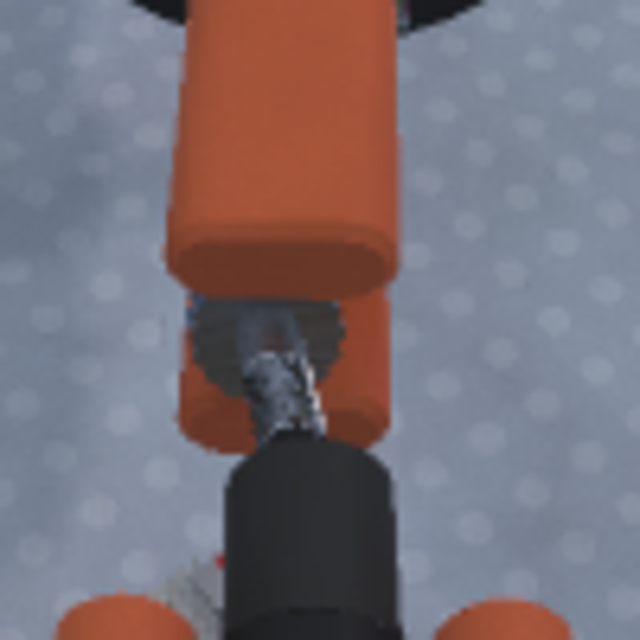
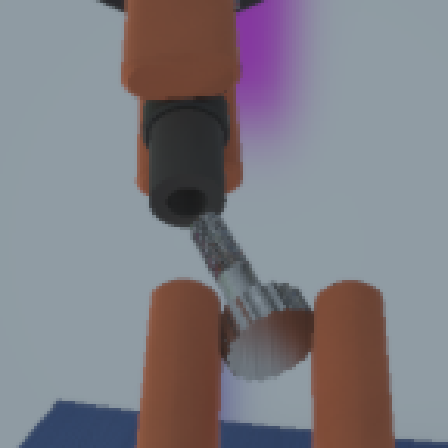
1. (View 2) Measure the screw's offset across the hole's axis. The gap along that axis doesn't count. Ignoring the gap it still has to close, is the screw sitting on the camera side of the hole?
Yes
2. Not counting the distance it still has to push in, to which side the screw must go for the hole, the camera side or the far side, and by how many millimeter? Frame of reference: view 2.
To the far side, 1.2 mm.
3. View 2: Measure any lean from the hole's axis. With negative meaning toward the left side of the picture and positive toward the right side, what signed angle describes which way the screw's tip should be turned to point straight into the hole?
+18.5°
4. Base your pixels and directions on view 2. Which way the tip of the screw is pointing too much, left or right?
It points too much to the left.
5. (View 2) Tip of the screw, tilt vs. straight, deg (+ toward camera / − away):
-7.1°
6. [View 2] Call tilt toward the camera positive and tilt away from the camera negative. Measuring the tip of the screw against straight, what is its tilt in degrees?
-7.1°
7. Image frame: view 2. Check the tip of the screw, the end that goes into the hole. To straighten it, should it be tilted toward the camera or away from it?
Toward the camera
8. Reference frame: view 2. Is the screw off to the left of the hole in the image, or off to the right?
It's off to the right.
